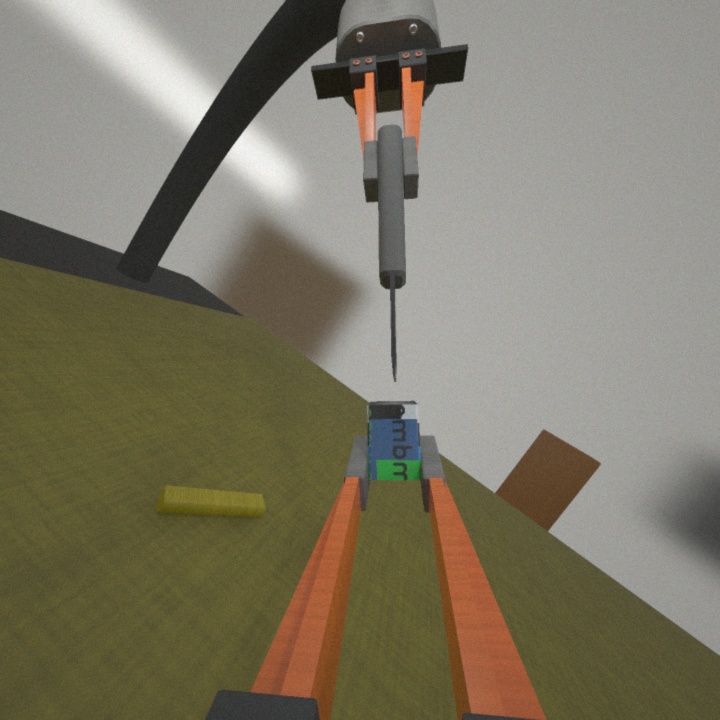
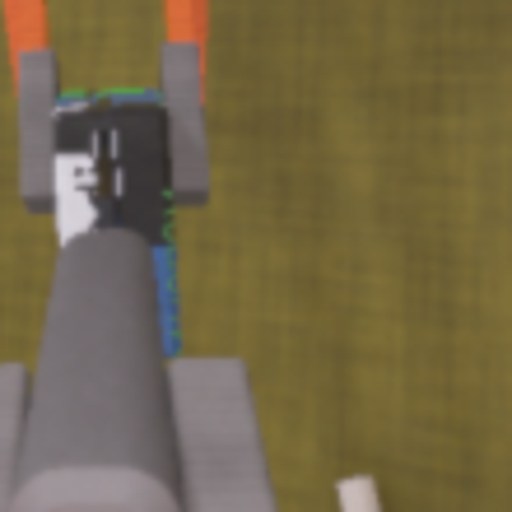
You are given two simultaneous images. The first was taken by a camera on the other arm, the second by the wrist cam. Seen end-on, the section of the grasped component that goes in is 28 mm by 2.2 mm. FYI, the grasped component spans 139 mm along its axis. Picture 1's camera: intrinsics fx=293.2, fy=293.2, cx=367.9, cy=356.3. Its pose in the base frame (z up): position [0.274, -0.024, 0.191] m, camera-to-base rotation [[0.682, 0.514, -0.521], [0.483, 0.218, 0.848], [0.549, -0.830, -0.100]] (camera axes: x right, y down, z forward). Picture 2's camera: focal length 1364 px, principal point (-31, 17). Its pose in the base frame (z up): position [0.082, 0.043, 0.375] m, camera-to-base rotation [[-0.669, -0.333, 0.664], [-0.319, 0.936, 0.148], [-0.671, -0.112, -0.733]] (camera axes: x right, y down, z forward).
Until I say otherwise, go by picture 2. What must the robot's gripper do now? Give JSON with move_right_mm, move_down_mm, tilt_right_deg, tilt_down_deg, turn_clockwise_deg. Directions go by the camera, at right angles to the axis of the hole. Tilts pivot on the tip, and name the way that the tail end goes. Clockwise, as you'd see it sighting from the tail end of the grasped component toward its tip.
{"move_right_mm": -0.2, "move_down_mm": 0.1, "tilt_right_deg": 0, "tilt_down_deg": 0, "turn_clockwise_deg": 0}
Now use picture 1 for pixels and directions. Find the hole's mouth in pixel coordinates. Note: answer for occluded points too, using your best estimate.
(395, 402)
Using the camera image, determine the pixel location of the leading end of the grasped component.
(394, 379)
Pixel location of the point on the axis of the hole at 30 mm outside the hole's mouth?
(394, 341)
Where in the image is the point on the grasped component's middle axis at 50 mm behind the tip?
(392, 282)
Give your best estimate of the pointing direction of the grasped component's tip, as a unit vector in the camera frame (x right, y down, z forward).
[0.00, 0.98, -0.19]
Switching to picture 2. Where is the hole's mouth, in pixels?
(109, 208)
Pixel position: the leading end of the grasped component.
(110, 220)
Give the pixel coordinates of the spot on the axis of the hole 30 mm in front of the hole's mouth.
(109, 245)
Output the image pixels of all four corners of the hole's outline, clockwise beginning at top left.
(96, 131), (113, 131), (122, 284), (105, 284)
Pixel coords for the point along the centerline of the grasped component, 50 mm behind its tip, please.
(108, 295)
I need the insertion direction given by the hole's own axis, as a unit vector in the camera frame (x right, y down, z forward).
[0.10, -0.06, 0.99]
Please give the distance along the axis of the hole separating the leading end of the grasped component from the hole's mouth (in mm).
11 mm
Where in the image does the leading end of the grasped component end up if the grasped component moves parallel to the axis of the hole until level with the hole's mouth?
(110, 207)
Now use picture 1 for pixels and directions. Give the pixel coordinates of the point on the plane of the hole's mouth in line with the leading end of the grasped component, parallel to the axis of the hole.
(395, 402)
